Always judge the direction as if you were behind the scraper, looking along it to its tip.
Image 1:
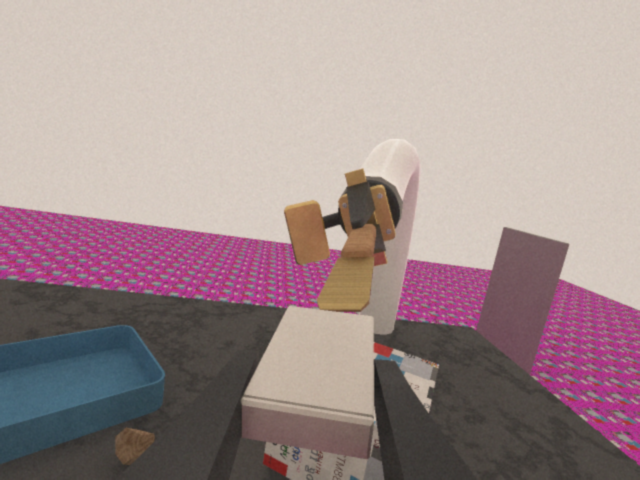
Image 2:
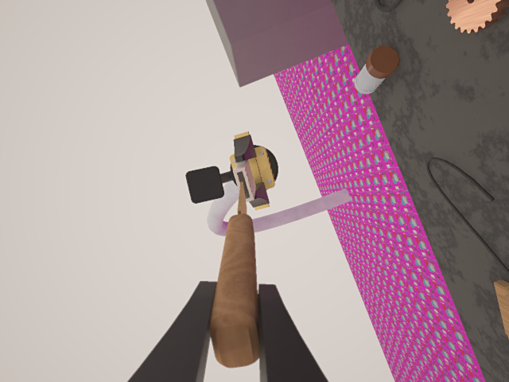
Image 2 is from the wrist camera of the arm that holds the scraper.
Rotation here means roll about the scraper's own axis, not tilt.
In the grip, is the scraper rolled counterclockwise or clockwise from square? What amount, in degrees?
counterclockwise, 12 deg
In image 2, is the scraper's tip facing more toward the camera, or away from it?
away
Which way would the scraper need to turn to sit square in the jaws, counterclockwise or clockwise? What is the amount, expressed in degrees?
clockwise, 12 deg
